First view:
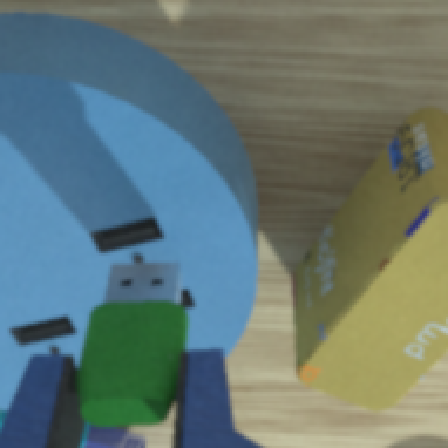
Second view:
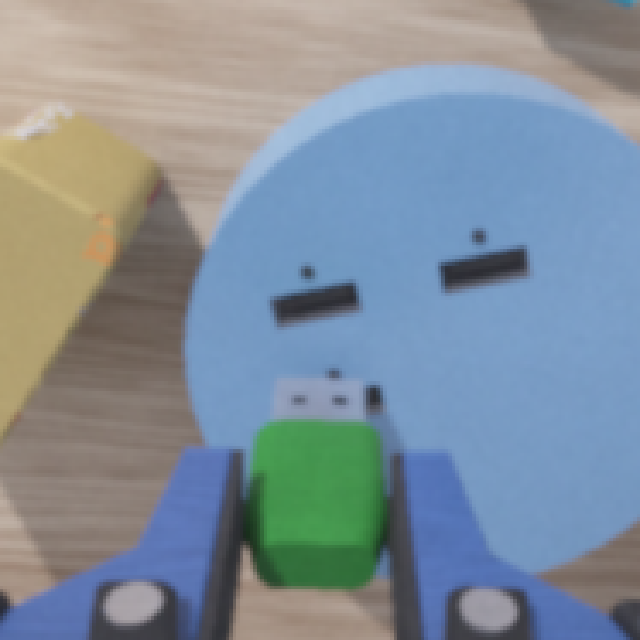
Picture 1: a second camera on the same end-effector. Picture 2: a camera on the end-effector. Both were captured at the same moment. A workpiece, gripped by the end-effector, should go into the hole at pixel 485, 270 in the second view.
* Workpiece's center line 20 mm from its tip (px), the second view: [317, 483]
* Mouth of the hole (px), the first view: [43, 331]
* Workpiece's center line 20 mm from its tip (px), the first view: [134, 349]
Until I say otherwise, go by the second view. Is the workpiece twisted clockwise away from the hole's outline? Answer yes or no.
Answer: Yes
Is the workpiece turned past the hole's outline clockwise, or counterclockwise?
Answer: clockwise
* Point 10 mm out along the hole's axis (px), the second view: [497, 301]
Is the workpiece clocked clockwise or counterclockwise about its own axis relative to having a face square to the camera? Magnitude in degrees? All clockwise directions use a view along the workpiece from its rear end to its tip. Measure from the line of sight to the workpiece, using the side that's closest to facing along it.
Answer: 0°
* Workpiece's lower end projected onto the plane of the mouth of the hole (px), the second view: [320, 376]
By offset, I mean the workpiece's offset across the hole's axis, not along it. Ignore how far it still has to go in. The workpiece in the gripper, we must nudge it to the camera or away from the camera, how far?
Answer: To the camera, 12.8 mm.
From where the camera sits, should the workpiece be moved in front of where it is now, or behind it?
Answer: in front
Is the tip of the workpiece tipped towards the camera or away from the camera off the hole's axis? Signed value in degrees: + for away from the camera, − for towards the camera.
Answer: -1
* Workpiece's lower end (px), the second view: [319, 391]
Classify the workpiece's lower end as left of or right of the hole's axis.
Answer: Left
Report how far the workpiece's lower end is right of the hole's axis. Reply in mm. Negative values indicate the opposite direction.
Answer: -25.1
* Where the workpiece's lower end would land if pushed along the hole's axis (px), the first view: [149, 257]
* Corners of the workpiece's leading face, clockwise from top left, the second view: [276, 376], [363, 378], [362, 406], [276, 405]
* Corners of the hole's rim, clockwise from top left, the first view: [7, 328], [67, 315], [78, 333], [19, 346]
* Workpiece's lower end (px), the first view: [146, 272]
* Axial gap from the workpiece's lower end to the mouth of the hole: 4.3 mm
